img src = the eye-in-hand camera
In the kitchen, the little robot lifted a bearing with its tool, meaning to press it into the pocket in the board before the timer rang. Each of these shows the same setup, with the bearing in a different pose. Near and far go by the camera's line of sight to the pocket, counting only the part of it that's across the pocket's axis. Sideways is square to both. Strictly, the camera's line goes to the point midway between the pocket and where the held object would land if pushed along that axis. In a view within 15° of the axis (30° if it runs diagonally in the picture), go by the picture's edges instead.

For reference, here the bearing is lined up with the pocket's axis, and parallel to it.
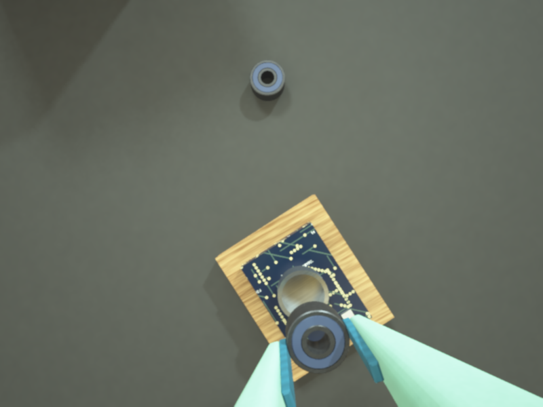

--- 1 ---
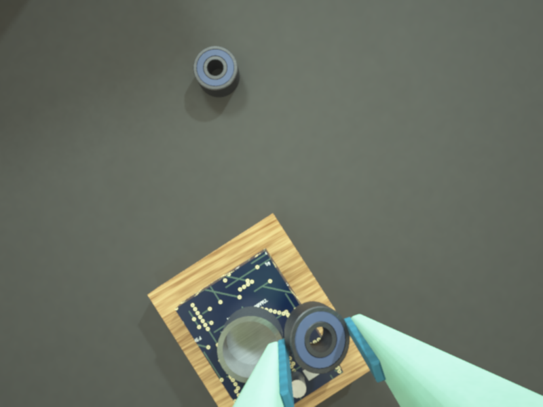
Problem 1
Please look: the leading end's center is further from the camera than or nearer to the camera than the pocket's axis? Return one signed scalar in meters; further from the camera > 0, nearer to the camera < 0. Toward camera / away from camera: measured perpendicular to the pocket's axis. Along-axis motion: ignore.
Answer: -0.007
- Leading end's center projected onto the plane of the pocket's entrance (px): [310, 324]

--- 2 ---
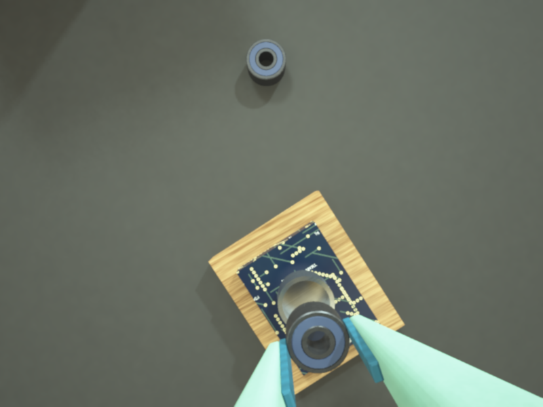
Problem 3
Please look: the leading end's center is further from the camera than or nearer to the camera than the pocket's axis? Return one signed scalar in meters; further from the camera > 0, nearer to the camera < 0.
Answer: 0.000
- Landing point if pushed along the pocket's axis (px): [306, 304]

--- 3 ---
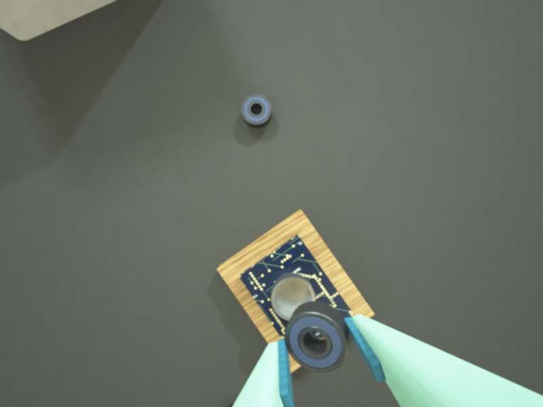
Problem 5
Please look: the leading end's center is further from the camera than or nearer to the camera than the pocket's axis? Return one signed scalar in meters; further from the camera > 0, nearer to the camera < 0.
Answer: -0.006
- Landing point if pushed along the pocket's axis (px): [301, 282]

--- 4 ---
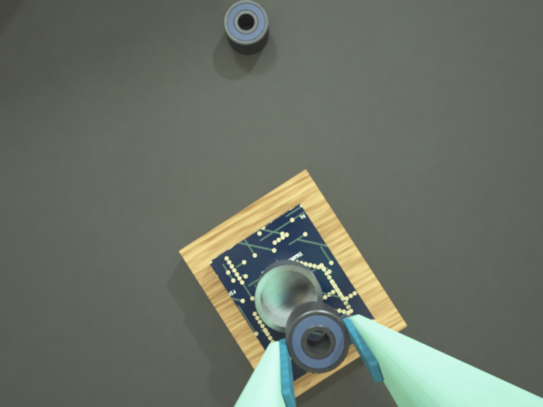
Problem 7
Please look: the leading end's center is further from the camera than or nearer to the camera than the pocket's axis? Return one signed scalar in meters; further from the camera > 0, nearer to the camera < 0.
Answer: +0.010
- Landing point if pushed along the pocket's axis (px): [312, 325]

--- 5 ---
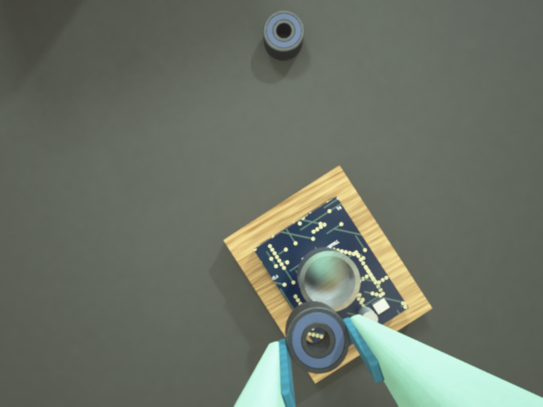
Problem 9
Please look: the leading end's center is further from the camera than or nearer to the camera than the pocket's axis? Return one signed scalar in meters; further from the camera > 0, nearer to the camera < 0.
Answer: +0.007
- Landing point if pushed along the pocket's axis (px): [308, 313]

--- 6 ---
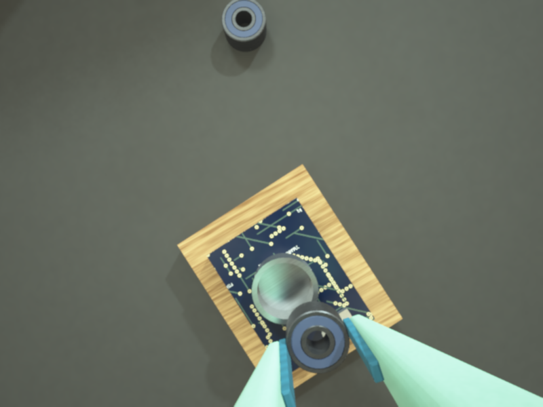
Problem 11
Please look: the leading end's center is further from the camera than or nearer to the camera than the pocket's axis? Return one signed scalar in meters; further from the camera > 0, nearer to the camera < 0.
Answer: +0.012
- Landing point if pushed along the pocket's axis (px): [312, 323]

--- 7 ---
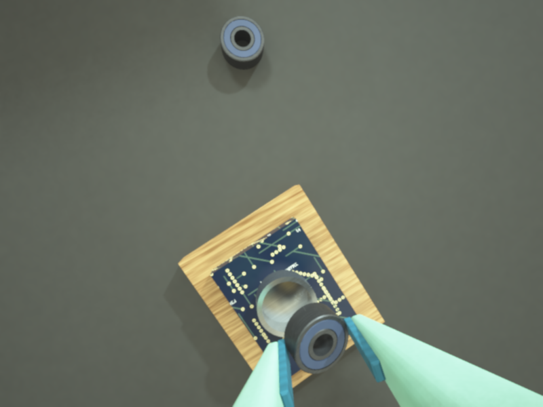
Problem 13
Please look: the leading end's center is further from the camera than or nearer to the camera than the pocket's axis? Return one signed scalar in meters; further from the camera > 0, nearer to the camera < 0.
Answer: +0.003
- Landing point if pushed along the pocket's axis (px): [301, 311]
